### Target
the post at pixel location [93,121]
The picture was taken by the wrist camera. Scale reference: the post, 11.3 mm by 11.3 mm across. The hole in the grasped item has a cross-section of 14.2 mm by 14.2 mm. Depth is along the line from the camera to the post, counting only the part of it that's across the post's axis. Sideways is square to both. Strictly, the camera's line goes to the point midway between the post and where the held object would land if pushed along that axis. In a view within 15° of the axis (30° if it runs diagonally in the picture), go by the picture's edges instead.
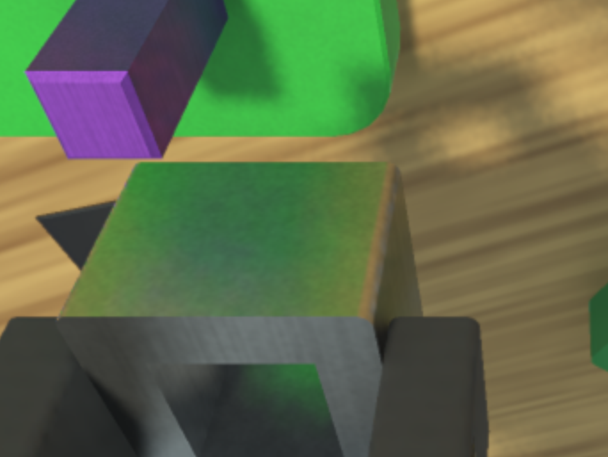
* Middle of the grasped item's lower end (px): (294, 261)
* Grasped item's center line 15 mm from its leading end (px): (265, 369)
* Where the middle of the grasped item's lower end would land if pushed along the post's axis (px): (323, 156)

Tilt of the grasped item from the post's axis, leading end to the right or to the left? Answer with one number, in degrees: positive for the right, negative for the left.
0
